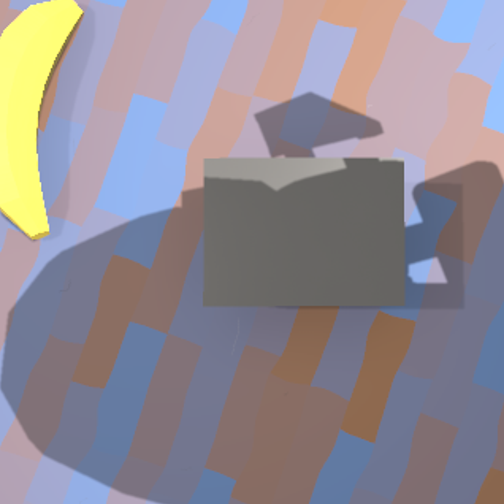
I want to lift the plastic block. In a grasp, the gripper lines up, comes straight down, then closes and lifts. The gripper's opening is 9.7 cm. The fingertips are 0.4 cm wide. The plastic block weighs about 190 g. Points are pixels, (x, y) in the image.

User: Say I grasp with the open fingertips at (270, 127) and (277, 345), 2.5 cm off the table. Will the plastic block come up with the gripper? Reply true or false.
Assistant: true
